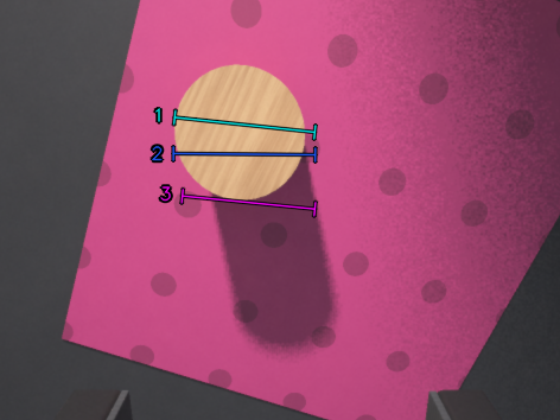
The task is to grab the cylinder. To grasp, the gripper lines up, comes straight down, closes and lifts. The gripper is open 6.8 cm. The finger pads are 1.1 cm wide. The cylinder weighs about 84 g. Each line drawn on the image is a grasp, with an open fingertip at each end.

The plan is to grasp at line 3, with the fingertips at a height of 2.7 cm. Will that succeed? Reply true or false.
false
